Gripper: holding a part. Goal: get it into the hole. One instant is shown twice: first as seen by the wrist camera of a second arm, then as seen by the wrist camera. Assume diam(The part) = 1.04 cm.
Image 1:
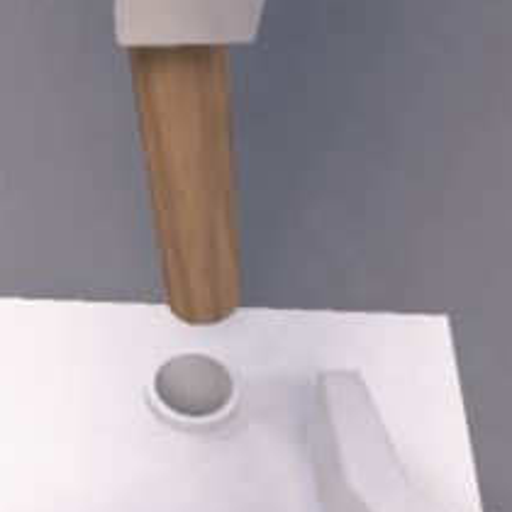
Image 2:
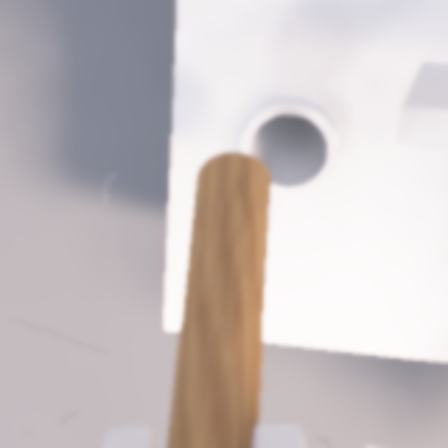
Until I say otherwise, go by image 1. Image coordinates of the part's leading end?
x=204, y=295
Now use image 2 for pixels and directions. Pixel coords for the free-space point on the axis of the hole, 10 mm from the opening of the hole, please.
x=284, y=186
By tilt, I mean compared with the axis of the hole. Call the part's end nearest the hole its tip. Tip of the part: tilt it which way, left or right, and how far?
3° to the right
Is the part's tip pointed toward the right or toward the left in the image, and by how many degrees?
Toward the left, 3°
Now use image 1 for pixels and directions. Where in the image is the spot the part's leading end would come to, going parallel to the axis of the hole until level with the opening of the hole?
x=195, y=346
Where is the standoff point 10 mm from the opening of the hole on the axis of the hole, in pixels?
x=201, y=340
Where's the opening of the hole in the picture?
x=193, y=384
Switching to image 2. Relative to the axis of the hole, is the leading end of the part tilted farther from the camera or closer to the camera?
Closer
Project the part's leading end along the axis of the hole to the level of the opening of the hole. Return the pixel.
x=240, y=143
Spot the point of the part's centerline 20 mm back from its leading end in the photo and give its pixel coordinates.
x=225, y=287
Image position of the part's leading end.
x=233, y=183
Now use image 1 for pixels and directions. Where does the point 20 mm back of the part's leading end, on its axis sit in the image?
x=193, y=191
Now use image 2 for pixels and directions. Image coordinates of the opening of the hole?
x=289, y=151
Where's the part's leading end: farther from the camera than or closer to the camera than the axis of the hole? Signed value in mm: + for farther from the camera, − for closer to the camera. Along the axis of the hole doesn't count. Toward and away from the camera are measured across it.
0
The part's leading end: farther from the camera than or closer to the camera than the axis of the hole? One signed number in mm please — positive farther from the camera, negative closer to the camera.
0
